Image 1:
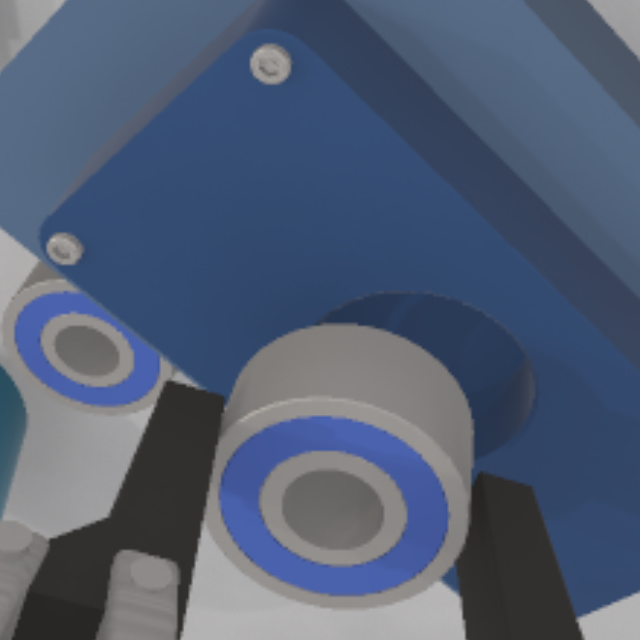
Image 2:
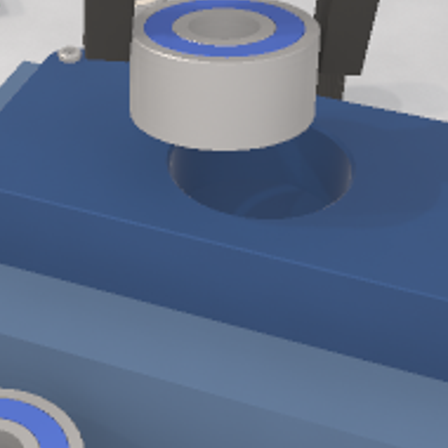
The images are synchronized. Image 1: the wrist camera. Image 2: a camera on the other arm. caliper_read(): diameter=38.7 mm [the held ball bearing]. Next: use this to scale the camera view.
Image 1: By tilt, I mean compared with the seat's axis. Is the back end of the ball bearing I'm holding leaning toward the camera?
Yes.
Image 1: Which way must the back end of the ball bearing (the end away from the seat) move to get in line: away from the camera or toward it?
Away from the camera
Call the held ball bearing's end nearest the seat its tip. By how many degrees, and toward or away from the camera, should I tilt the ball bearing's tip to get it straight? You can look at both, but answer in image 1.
8 degrees, toward the camera.
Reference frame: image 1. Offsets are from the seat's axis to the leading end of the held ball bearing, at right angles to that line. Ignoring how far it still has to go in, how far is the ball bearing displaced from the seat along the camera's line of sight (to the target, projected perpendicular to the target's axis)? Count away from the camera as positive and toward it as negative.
-1.8 mm
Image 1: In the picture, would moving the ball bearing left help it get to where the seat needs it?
No
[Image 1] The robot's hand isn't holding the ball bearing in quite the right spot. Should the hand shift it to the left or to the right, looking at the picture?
It should shift it to the right.
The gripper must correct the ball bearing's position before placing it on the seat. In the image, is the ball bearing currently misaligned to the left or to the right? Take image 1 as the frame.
To the left
